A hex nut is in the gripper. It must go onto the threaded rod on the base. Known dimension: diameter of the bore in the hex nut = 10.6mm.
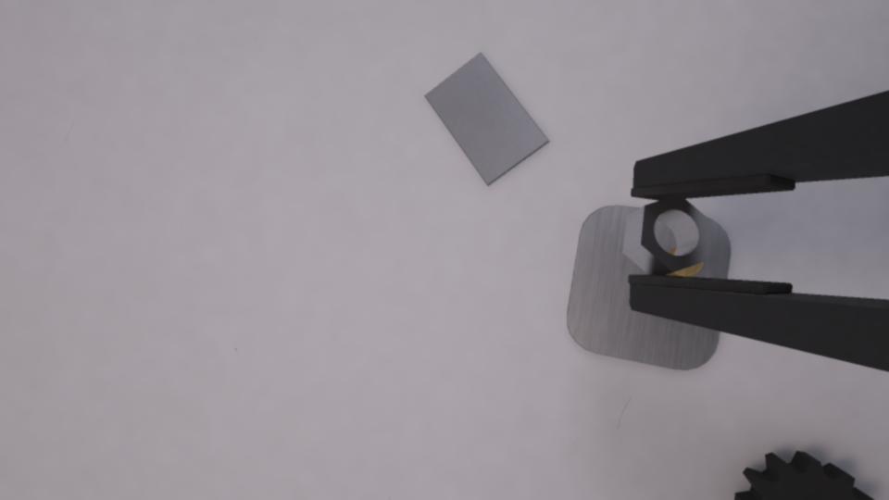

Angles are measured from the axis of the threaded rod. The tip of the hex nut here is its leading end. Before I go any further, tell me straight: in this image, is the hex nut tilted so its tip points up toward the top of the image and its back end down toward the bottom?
No

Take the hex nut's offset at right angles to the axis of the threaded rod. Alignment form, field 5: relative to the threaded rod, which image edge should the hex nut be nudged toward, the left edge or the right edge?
Right edge

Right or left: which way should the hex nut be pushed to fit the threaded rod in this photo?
It should be pushed to the right.

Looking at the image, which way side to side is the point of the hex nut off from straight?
Left

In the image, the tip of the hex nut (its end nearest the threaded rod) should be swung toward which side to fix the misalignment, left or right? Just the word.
right

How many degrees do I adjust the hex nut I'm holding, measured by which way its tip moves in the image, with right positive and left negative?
23°

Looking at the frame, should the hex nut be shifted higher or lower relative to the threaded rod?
Lower

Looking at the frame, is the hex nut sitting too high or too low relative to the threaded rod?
Too high
